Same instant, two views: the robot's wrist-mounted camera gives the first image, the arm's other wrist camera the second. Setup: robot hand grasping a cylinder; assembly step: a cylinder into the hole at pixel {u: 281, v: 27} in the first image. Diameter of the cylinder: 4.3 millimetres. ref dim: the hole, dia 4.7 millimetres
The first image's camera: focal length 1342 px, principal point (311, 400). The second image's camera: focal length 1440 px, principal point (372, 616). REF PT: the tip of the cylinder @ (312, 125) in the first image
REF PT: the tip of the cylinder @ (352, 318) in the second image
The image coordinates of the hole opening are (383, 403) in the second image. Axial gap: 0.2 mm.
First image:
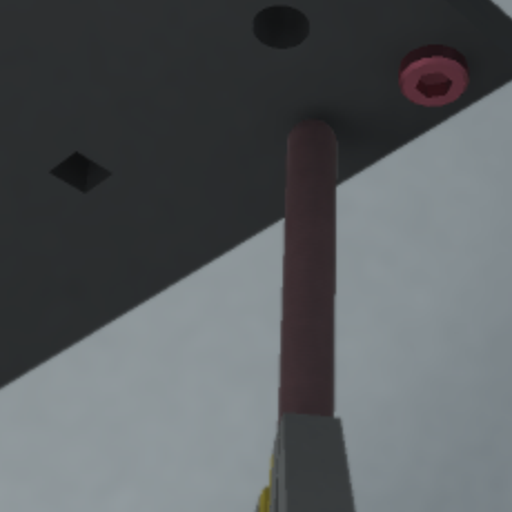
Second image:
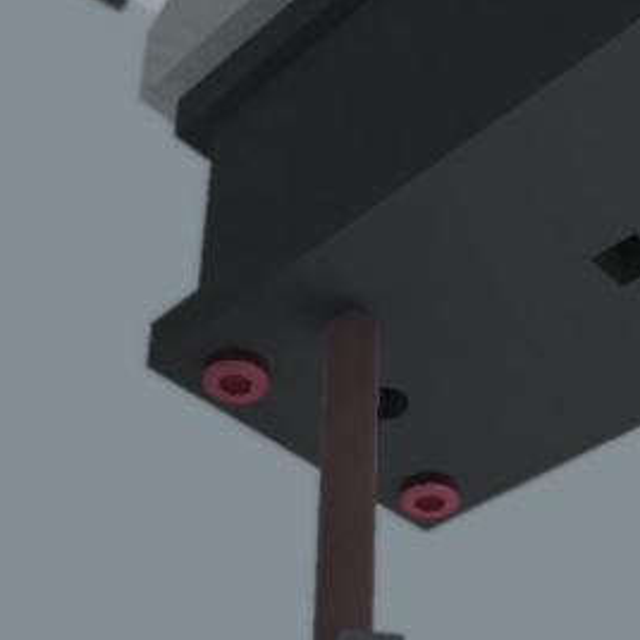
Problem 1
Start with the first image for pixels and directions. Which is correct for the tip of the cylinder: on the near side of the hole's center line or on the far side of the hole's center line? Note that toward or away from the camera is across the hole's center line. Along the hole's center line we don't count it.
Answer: Far side

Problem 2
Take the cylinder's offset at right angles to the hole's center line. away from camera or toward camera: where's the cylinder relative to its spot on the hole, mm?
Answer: away from camera, 11 mm

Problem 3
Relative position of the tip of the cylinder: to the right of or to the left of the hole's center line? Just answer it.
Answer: Right

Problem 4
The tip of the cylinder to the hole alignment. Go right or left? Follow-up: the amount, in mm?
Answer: Left, 3 mm
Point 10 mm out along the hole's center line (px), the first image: (277, 121)
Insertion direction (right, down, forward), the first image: [0.02, -0.86, 0.51]
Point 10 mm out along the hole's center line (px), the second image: (381, 498)
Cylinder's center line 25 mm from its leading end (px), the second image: (344, 581)
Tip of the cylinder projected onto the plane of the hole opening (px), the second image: (353, 317)
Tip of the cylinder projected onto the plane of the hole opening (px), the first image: (312, 124)

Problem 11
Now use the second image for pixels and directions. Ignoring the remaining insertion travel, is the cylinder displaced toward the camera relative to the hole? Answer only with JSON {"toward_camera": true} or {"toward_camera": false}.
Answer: {"toward_camera": true}

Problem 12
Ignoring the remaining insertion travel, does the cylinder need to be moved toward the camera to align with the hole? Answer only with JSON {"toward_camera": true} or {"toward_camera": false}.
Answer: {"toward_camera": false}

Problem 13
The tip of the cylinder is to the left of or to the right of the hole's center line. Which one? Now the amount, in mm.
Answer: Left, 3 mm

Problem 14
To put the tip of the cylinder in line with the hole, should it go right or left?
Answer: Right
